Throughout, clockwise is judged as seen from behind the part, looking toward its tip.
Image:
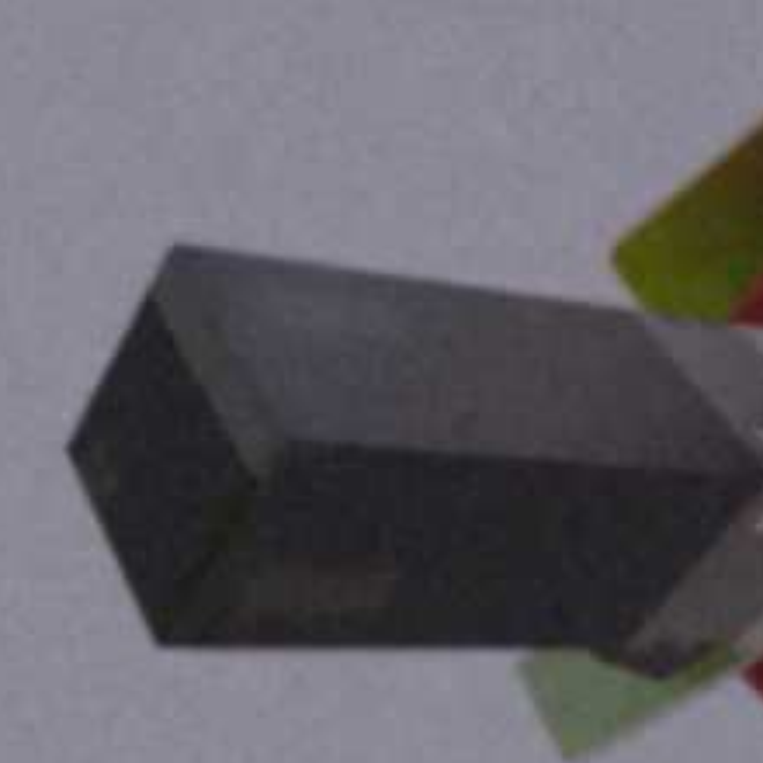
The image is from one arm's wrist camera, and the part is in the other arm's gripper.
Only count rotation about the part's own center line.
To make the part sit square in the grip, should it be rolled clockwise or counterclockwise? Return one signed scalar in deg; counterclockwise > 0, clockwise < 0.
+12
